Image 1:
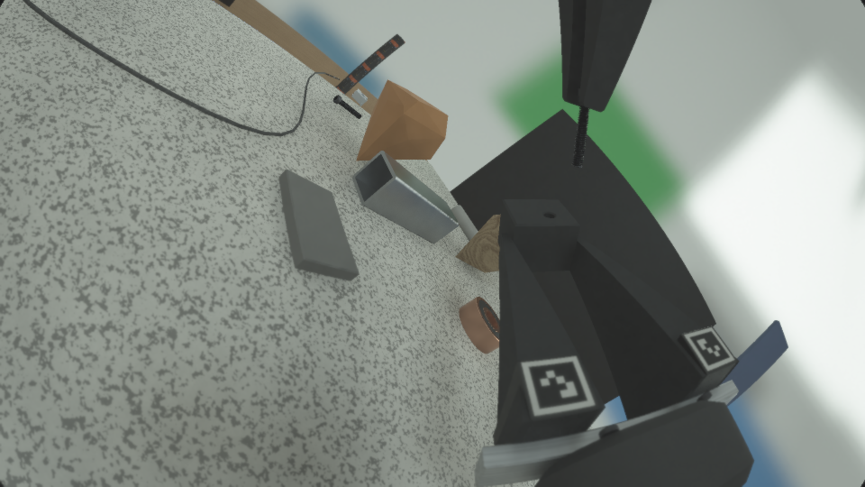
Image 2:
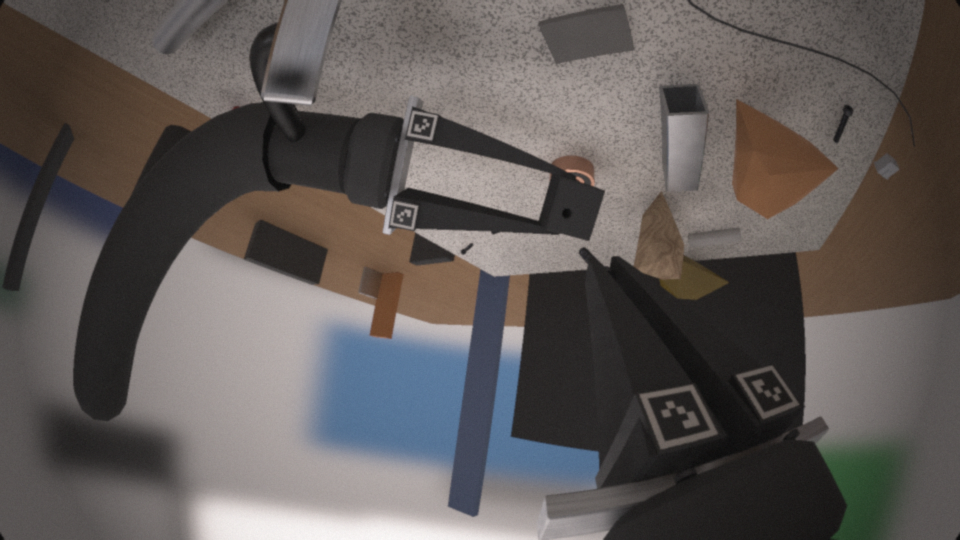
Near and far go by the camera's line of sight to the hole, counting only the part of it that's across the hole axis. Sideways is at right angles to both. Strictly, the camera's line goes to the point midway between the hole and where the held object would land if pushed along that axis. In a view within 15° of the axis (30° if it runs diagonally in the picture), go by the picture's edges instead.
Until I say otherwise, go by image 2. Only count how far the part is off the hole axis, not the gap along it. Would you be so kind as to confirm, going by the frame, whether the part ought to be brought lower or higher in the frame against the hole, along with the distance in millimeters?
Higher, 17.5 mm

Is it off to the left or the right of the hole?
right

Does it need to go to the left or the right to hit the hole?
left

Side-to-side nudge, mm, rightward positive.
-5.1 mm
